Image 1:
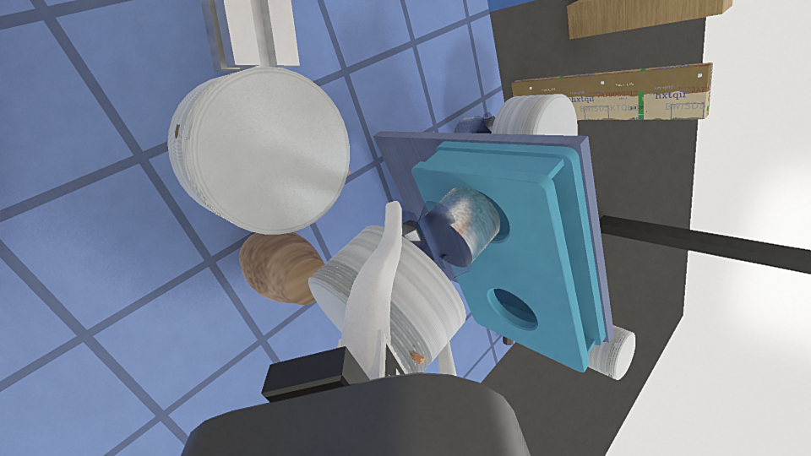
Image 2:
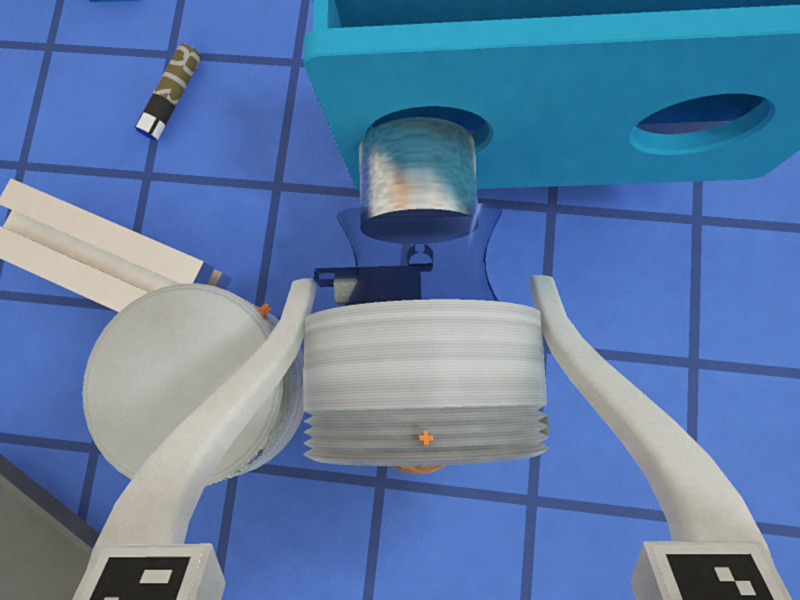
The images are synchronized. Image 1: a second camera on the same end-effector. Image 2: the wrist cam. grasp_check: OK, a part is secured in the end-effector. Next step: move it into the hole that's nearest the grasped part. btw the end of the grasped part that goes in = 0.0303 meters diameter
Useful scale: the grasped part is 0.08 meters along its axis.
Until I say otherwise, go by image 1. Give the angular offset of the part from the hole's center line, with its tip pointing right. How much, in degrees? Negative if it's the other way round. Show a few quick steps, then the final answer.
Tip at (474, 211)
50 mm back along its center line: (406, 282)
If it were straight, that would be at (405, 281)
The difference has a component of 1.1 px right
At about 2.36 px/mm, that's 1.1 / 2.36 = 0.5 mm
Its rear end leans asin(0.5 / 50) = 1° that way, so its tip points left
Answer: -1

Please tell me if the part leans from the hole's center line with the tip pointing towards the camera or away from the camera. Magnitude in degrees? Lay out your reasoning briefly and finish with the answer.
Tip at (474, 211)
50 mm back along its center line: (406, 282)
If it were straight, that would be at (405, 281)
The difference has a component of 0.4 px away from the camera
At about 0.81 px/mm, that's 0.4 / 0.81 = 0.5 mm
Its rear end leans asin(0.5 / 50) = 1° that way, so its tip points towards the camera
Answer: towards, 1°
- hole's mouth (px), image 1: (480, 217)
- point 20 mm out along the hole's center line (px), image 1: (454, 243)
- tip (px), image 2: (416, 143)
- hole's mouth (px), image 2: (429, 138)
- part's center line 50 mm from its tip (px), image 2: (422, 331)
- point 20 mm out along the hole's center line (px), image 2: (430, 211)
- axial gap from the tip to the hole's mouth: 0.3 mm
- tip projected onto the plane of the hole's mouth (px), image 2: (416, 142)
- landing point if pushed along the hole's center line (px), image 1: (474, 210)
